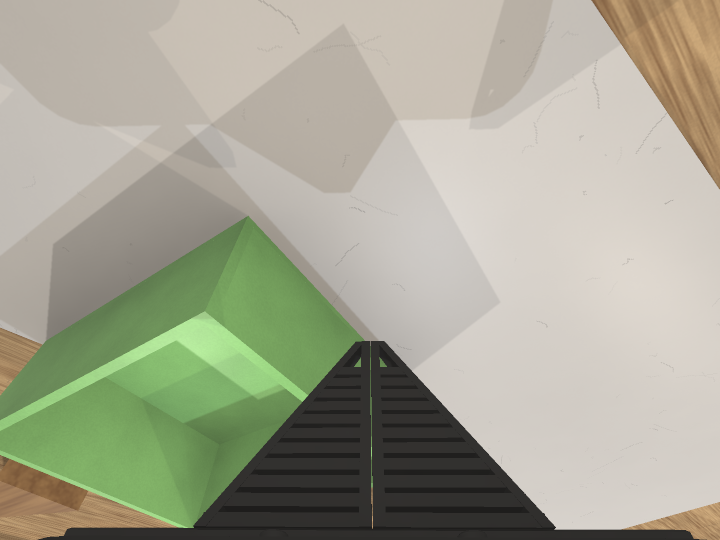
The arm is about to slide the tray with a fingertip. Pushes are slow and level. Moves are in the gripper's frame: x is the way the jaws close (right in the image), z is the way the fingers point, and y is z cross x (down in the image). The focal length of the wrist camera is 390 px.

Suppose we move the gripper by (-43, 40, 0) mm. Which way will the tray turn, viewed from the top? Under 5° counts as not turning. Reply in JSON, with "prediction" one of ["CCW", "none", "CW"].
{"prediction": "none"}

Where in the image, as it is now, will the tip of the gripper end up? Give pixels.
(256, 417)
